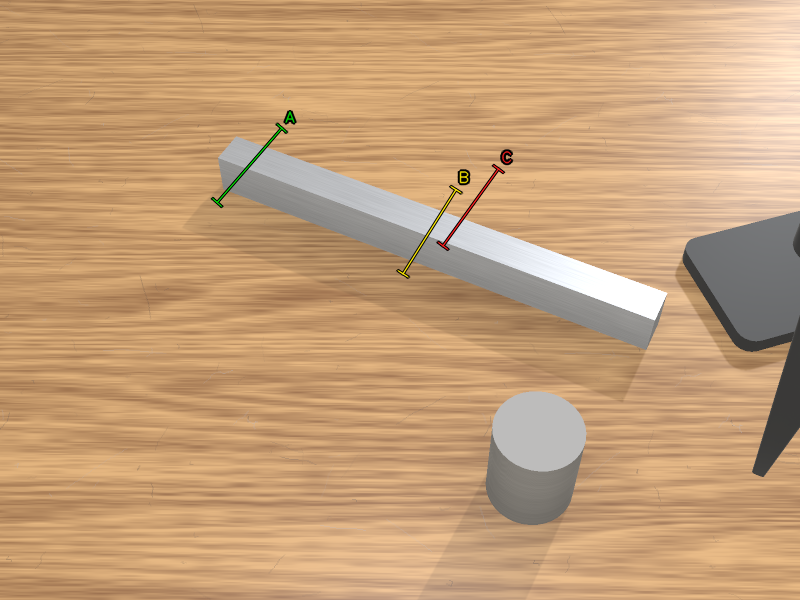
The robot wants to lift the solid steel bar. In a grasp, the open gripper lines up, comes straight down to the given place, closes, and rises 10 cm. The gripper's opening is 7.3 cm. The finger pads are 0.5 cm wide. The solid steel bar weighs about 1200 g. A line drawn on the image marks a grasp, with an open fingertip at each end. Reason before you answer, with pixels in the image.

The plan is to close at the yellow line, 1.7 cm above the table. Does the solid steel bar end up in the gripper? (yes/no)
Open fingertips: (403, 273) and (455, 189)
Way in: clear.
The fingers overlap it by 1.0 cm from their tips.
Width at the pads: 2.0 cm
Once gripped, the pads press on it head-on.
Weight: about 1200 g
Center of mass: (430, 237), 0.1 cm horizontally from the middle of where it's gripped
The pads can hold that.
Answer: yes
